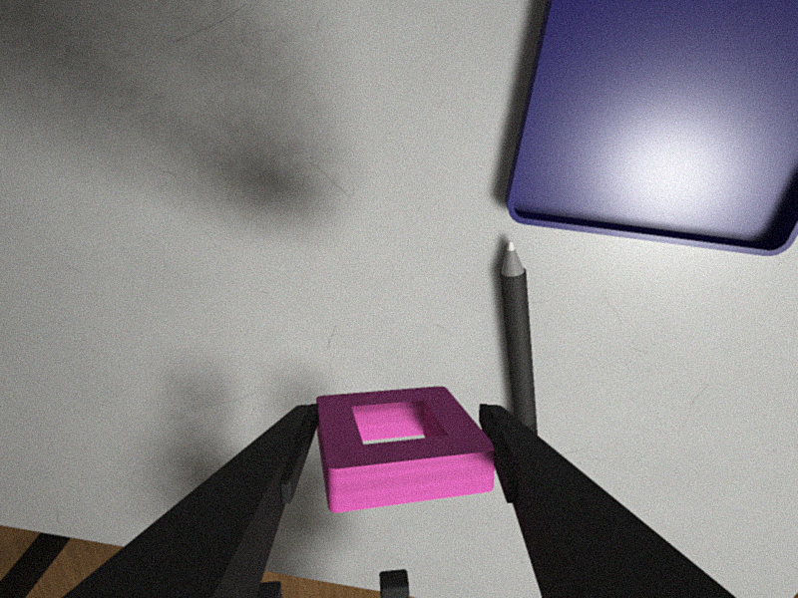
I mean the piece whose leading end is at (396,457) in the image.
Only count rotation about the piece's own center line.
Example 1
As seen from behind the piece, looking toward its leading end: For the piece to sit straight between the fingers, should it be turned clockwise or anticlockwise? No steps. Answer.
clockwise
